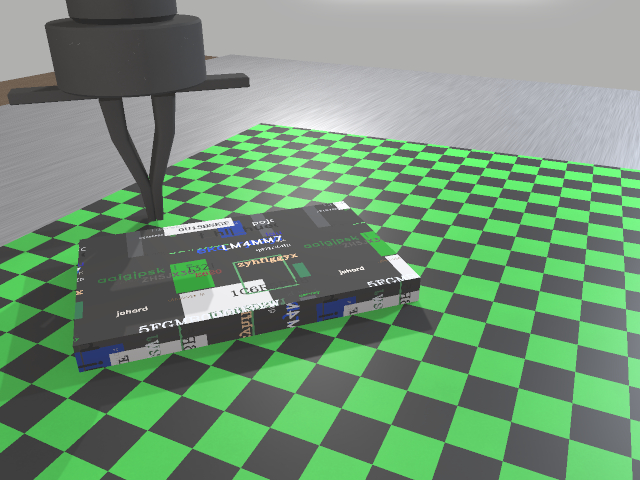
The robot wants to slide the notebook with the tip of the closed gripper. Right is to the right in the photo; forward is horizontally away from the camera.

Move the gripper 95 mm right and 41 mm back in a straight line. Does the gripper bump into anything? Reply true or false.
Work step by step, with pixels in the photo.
Path of the gripper's tip: [154, 213] to [303, 242]
Height above the table: 5 mm to 5 mm
After 43 mm, a finger hits the notebook at [212, 220].
Answer: true
